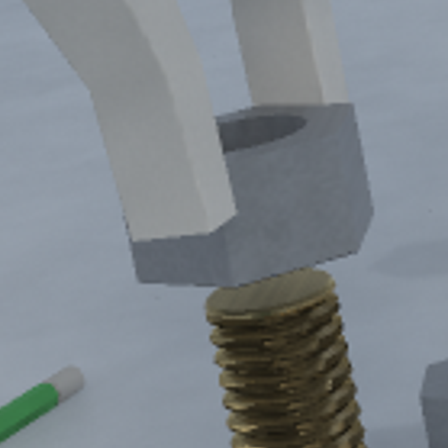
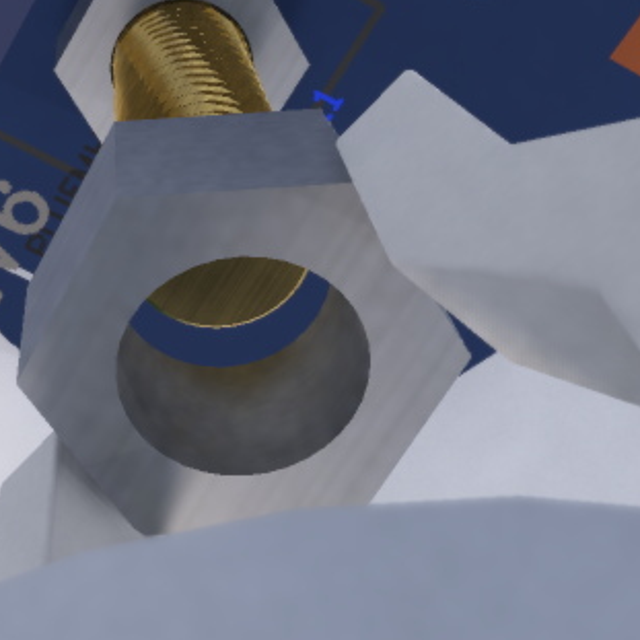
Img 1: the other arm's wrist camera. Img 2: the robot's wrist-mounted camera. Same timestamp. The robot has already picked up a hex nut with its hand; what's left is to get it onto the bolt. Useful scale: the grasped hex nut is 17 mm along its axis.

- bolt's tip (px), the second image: (219, 246)
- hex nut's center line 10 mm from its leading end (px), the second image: (233, 326)
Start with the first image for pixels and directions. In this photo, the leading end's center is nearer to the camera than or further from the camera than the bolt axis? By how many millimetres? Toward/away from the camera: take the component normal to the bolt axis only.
0.1 mm further
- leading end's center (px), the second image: (222, 272)
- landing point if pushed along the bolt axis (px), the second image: (216, 244)
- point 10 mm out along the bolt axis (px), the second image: (229, 294)
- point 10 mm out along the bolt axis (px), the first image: (255, 221)
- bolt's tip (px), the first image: (268, 288)
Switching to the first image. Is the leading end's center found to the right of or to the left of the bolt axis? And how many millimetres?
0.3 mm left
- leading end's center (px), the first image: (258, 248)
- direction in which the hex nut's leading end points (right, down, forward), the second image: [0.00, -0.37, 0.93]
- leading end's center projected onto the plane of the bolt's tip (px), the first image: (266, 288)
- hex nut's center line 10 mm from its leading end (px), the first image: (245, 181)
